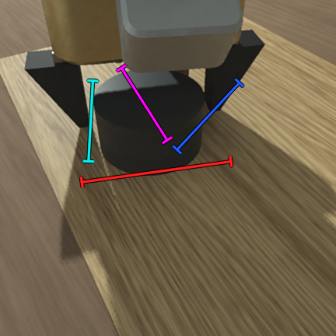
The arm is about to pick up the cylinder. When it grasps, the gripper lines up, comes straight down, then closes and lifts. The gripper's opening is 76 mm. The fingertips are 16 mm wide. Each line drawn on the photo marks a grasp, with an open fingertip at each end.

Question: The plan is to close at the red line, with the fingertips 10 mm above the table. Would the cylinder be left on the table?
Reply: Yes.
